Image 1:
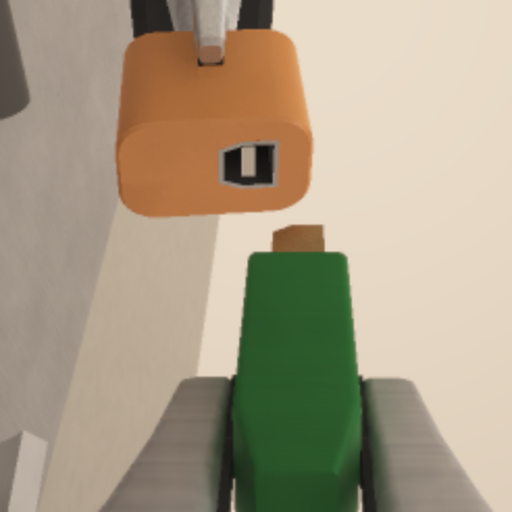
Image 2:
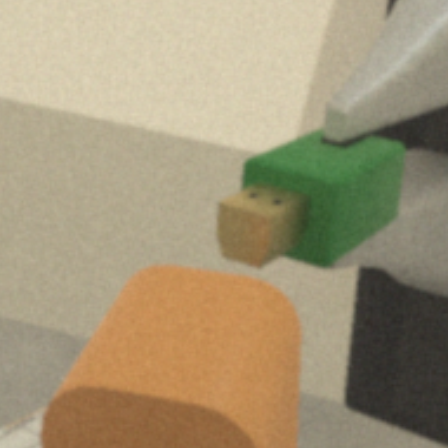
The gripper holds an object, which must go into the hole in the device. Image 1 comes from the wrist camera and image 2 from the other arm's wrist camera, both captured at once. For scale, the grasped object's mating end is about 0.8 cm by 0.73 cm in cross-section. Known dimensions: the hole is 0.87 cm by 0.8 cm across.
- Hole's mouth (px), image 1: (248, 165)
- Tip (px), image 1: (297, 248)
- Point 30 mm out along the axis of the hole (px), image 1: (263, 330)
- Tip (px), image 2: (242, 236)
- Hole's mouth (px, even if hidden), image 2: (216, 351)
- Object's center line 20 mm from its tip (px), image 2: (308, 200)
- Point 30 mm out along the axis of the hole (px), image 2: (264, 234)
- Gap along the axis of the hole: 16.6 mm
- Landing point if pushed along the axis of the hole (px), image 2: (212, 302)
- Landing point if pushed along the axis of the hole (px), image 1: (286, 166)
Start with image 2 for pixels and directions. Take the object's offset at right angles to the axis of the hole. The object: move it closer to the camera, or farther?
Farther
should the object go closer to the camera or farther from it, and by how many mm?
farther from the camera, 5.5 mm
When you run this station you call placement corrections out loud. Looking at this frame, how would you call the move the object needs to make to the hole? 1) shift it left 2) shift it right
2
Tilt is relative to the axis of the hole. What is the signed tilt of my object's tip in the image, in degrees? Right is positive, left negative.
-19.2°
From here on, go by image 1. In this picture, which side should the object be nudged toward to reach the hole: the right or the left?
It should be nudged toward the left.
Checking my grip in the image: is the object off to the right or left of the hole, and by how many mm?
Right, 6.0 mm
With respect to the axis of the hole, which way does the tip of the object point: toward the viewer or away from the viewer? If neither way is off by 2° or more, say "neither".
Away
